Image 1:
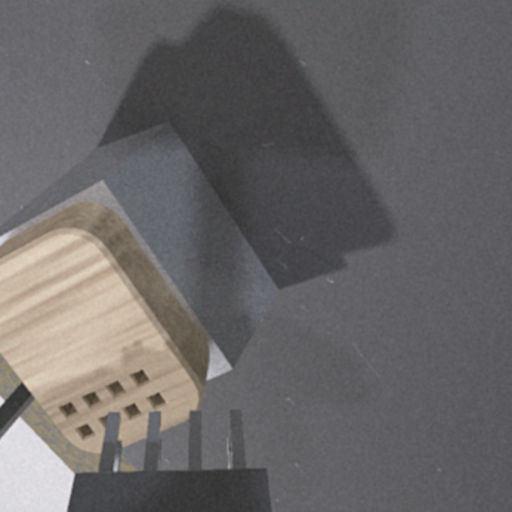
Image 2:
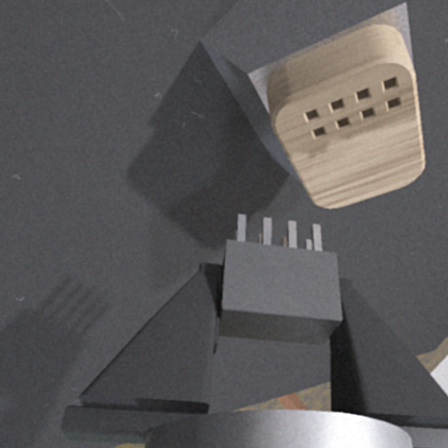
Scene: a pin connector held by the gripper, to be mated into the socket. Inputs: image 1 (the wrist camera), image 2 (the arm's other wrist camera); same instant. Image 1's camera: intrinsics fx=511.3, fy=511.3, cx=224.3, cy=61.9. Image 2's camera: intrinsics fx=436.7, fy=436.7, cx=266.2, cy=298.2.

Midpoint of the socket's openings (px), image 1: (112, 405)
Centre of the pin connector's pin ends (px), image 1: (175, 429)
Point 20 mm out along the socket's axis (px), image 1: (85, 482)
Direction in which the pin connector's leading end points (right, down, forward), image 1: [-0.04, -0.33, 0.94]
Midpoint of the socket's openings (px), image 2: (352, 110)
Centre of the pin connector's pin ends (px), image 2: (276, 229)
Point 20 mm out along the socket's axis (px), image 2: (366, 161)
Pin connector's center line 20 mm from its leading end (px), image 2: (276, 281)
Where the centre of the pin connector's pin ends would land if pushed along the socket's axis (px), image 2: (266, 165)
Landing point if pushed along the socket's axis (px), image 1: (195, 331)
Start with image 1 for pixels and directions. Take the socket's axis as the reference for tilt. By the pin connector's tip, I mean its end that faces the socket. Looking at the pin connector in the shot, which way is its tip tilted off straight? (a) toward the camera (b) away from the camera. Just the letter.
a
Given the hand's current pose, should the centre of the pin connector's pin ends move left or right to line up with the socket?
Left
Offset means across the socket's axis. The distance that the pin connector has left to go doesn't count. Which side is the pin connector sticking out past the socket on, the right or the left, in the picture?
right
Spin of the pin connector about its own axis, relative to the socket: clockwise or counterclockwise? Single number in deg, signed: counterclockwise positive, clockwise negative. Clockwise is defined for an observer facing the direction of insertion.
-34
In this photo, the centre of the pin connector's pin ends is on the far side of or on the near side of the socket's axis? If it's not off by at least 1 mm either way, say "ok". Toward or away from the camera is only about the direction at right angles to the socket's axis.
Near side
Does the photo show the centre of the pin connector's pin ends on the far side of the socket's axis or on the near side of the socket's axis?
Near side
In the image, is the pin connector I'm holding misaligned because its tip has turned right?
No
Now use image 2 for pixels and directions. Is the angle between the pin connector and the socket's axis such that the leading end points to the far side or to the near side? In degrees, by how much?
9 deg to the far side
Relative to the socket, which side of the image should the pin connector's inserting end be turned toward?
Left
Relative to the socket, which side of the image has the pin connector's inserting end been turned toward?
Right
